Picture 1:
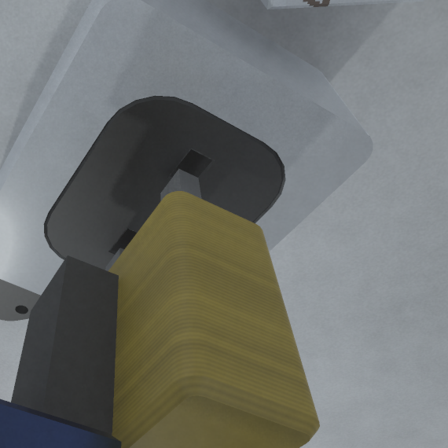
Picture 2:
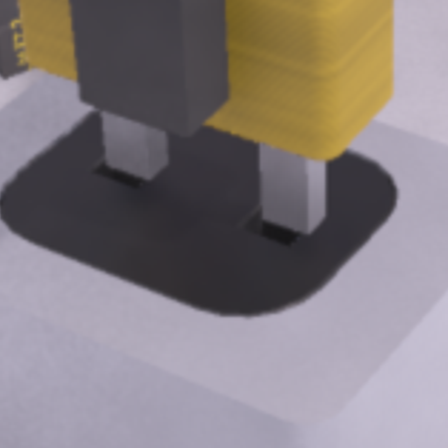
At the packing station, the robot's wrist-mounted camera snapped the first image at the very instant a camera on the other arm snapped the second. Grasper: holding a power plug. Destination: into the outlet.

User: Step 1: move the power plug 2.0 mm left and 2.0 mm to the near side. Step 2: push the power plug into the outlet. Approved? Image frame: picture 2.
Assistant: Not yet. That move goes the wrong way. Twist the power plug 2.2 degrees clockwise, as seen from its rear end. Move the power plug 2.0 mm left and 2.0 mm to the far side. Then guide it straight in.
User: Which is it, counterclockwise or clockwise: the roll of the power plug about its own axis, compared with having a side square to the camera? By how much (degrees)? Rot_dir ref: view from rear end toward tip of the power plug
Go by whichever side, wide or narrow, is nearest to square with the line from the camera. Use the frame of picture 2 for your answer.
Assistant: 33.8 degrees clockwise
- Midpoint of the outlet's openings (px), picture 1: [158, 209]
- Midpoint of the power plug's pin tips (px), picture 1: [148, 224]
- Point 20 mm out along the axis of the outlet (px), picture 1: [162, 291]
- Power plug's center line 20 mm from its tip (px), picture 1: [149, 308]
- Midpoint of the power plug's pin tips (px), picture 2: [214, 193]
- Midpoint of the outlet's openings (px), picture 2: [198, 196]
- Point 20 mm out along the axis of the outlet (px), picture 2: [189, 56]
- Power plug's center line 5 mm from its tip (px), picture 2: [212, 160]
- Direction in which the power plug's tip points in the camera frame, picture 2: [0.00, 0.75, 0.66]
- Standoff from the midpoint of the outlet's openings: 1.7 mm
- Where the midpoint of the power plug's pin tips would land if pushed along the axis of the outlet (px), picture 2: [215, 205]
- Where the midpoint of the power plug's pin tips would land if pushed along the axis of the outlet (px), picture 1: [148, 218]
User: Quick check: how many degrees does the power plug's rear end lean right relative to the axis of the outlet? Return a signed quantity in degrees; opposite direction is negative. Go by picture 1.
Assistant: -0.7
